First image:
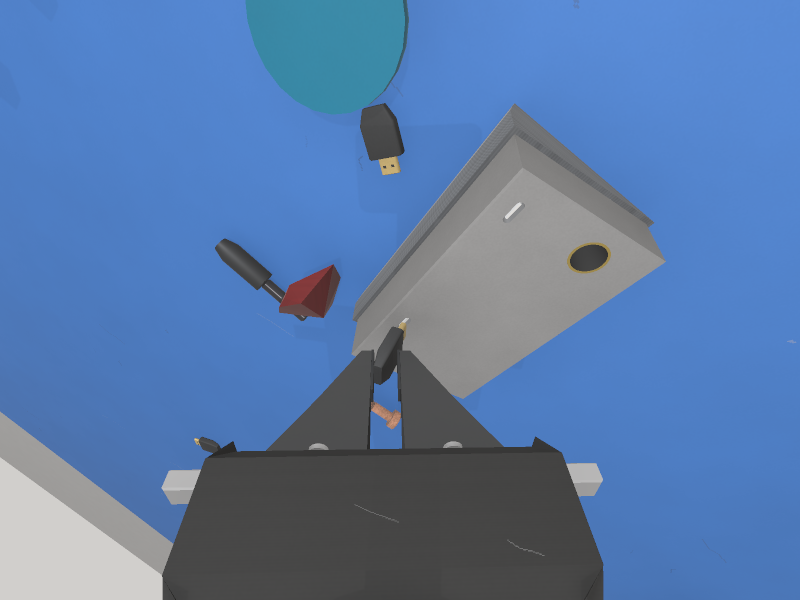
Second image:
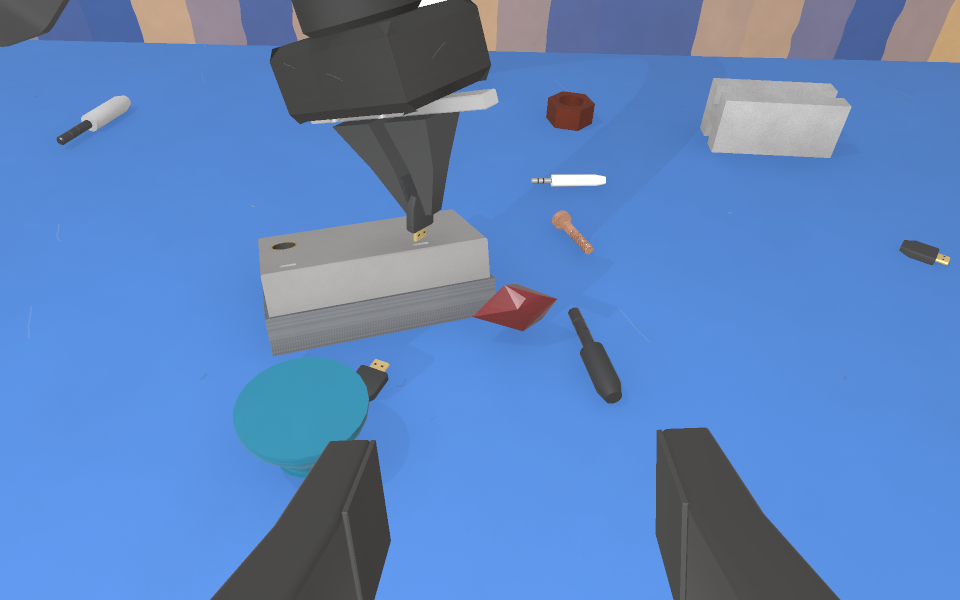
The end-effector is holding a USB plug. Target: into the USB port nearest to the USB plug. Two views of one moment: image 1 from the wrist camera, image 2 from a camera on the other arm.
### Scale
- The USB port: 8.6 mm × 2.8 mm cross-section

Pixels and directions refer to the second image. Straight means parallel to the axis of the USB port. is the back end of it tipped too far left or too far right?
right
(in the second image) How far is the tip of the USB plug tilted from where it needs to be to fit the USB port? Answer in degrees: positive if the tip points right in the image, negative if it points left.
-5°
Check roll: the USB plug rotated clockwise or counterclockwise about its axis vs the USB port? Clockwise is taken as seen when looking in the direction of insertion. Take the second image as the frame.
Counterclockwise
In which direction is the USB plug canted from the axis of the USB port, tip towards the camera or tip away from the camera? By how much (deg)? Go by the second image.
18 degrees away
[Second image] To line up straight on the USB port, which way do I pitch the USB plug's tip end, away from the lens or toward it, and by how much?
Toward the lens, 18°
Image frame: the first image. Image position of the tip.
(403, 329)
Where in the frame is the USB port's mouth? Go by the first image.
(403, 323)
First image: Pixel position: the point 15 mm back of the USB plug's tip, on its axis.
(389, 354)
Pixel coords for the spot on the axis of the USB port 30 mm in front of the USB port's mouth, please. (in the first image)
(398, 387)
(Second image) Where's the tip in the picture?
(420, 238)
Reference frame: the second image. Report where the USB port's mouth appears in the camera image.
(420, 243)
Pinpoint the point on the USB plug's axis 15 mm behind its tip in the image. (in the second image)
(420, 212)
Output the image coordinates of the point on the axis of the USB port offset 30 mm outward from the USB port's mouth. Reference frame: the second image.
(414, 185)
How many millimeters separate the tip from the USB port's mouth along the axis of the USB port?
3.0 mm
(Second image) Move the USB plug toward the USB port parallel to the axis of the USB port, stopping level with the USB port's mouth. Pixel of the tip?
(420, 243)
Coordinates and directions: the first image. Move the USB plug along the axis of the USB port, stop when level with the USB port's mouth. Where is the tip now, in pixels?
(403, 323)
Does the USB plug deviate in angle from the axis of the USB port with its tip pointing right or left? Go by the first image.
Right
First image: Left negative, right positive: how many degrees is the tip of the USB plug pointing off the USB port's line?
17°
